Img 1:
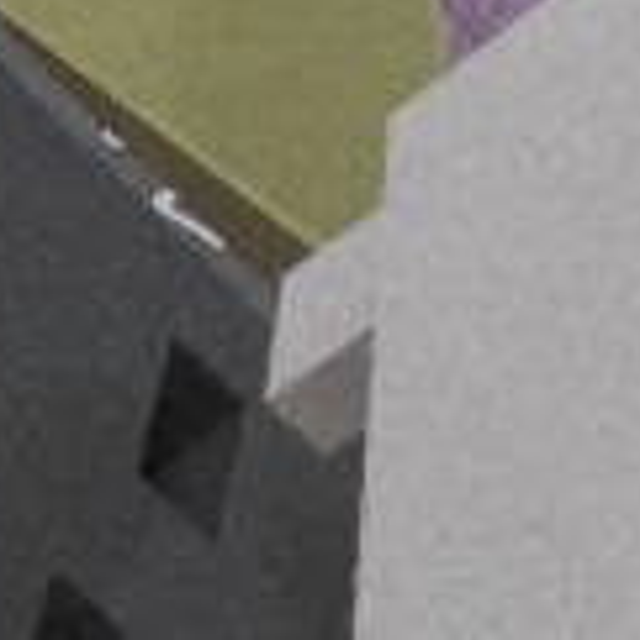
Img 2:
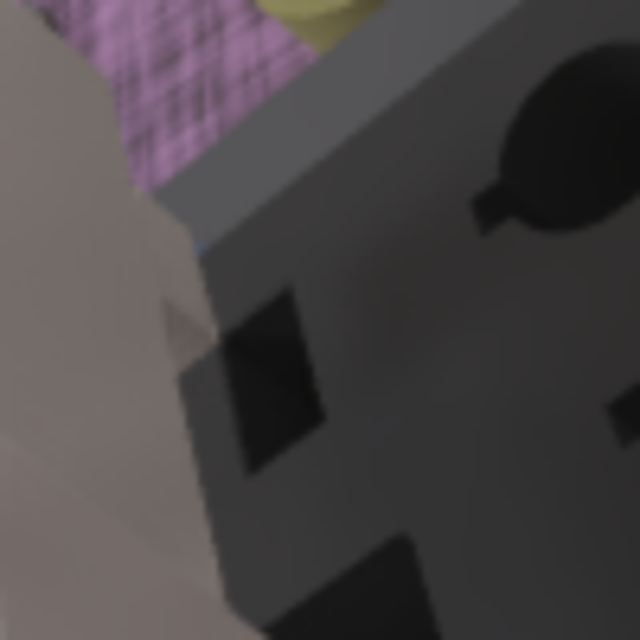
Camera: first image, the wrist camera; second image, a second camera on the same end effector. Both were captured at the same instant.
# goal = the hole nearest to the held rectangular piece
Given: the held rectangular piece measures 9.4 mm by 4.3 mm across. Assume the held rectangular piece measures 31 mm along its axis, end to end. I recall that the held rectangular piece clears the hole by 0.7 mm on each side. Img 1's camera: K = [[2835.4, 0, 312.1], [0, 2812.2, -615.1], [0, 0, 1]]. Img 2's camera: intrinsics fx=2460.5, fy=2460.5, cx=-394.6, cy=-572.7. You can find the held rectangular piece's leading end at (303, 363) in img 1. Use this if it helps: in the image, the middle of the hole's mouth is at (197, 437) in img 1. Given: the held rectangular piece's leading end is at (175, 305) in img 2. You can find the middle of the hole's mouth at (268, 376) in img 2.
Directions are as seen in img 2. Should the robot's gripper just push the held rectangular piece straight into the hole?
Not yet. Roll the held rectangular piece 3° clockwise, as seen from its tail end. Then push it straight in.
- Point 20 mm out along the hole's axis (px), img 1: (492, 226)
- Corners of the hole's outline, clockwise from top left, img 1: (176, 334), (249, 405), (219, 547), (140, 472)
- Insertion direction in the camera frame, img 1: [-0.72, 0.62, 0.29]
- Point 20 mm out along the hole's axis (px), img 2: (14, 176)
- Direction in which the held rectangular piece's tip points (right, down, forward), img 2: [0.75, 0.64, 0.20]
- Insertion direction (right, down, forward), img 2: [0.76, 0.63, 0.19]
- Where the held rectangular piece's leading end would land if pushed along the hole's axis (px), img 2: (269, 378)
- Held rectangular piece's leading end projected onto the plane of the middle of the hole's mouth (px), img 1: (196, 440)
